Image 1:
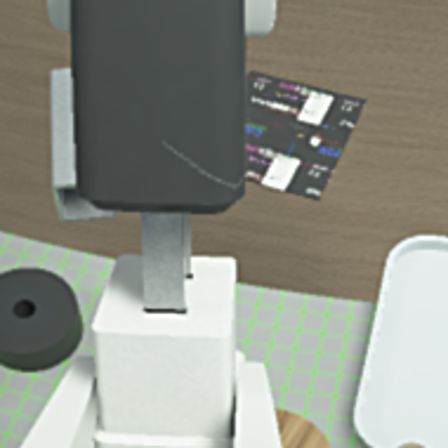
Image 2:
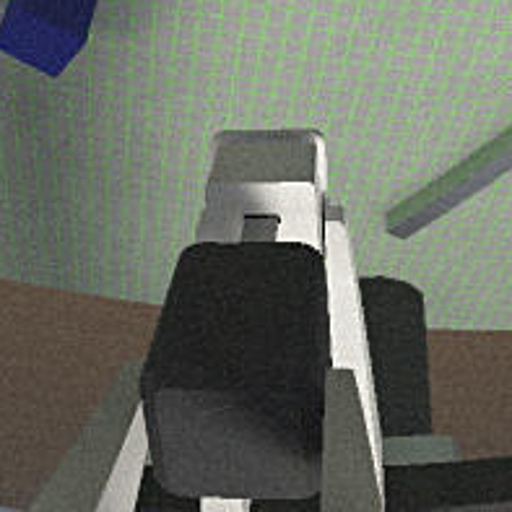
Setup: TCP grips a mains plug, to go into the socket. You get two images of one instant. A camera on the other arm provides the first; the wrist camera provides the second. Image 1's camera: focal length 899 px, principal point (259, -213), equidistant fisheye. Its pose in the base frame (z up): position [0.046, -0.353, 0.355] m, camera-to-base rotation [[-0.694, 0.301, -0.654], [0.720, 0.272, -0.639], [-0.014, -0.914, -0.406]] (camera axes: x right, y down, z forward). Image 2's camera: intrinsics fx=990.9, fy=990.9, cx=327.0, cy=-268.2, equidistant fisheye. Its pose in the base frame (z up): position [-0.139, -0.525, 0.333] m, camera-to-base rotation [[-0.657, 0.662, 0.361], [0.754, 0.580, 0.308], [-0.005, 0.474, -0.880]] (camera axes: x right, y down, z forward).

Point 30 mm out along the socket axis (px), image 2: (250, 332)
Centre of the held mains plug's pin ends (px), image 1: (169, 291)
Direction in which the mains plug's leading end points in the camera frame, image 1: [0.00, 1.00, -0.08]
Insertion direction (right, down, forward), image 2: [0.02, 0.00, 1.00]
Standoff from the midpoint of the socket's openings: 0.3 mm
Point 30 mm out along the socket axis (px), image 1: (164, 123)
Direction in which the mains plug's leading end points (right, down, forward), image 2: [0.02, 0.00, 1.00]
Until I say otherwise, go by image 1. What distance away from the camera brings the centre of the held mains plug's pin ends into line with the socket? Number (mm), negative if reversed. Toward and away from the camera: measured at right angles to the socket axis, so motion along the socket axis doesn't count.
0.0
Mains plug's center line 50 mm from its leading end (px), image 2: (238, 404)
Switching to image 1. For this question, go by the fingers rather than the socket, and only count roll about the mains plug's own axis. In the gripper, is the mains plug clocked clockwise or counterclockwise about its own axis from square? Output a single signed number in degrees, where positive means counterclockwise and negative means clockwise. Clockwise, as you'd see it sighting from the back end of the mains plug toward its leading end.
3
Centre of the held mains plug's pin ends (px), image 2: (264, 248)
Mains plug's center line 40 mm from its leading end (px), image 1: (163, 59)
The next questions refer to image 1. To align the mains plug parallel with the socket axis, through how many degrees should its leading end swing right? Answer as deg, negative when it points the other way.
0
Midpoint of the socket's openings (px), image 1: (169, 292)
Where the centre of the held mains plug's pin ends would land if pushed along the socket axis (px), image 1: (169, 292)
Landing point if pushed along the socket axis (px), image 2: (264, 247)
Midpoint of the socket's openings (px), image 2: (264, 247)
